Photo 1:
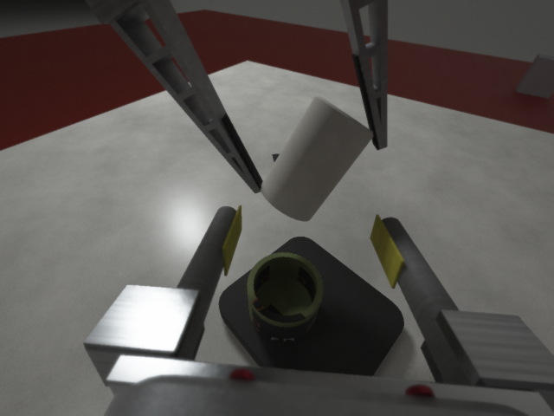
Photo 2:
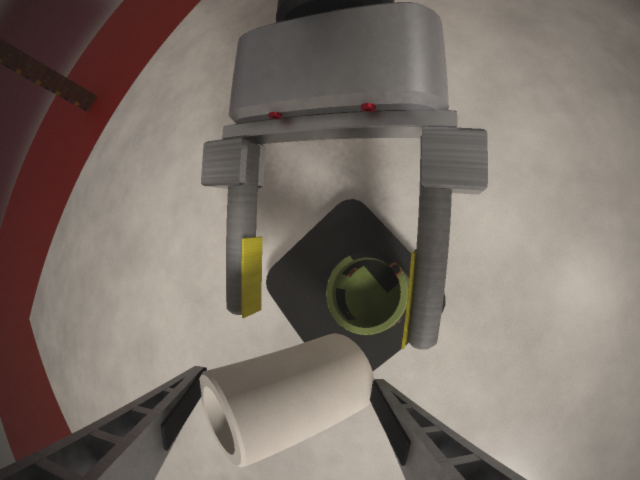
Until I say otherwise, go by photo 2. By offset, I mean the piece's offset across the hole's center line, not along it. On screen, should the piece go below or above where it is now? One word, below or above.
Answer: above

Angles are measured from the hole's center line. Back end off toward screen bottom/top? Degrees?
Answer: Toward screen bottom, 12°

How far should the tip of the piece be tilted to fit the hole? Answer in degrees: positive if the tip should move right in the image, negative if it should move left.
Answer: -30°

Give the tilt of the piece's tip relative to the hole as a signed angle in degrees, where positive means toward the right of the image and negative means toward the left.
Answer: +30°

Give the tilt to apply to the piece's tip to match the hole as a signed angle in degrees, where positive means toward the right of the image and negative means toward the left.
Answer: -30°

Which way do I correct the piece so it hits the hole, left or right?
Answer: right

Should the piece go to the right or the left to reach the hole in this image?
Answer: The right
